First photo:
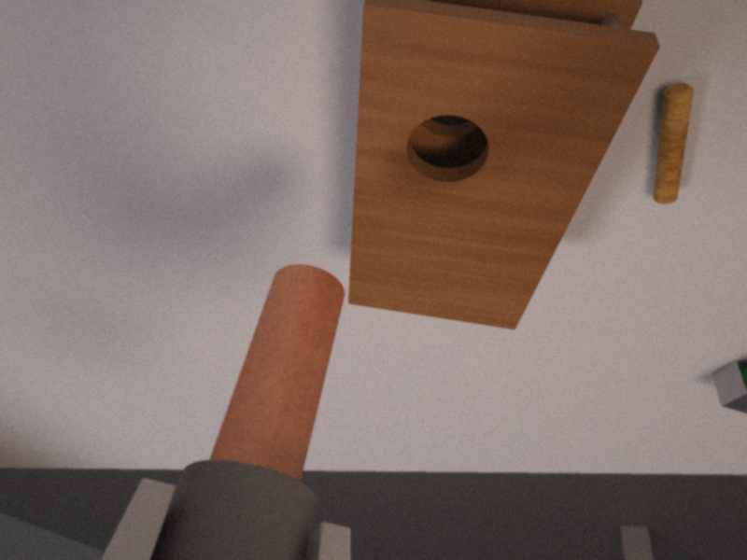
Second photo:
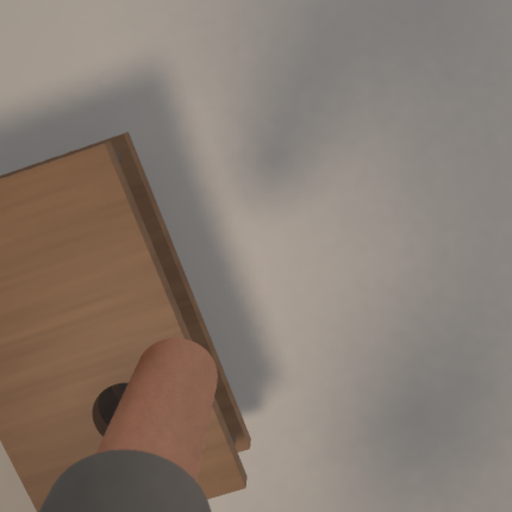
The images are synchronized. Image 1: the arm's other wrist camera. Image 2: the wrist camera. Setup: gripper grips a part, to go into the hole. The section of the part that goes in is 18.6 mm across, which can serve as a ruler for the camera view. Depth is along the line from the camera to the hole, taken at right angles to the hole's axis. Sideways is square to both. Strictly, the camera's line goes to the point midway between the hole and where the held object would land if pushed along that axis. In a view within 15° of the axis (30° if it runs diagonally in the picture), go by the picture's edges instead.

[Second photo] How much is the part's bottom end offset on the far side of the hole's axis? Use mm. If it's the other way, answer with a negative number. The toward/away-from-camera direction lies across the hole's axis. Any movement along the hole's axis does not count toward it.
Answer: -36
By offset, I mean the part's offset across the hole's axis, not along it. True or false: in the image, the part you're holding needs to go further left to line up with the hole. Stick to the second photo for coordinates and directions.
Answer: True
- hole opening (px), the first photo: (447, 150)
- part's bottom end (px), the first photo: (309, 288)
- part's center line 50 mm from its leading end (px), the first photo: (250, 487)
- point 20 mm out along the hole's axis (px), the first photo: (442, 202)
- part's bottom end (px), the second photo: (177, 375)
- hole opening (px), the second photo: (129, 415)
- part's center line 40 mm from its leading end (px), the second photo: (141, 483)
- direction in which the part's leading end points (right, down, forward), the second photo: [-0.02, -0.27, 0.96]
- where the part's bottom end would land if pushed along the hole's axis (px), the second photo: (197, 317)
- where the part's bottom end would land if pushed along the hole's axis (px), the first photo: (334, 197)
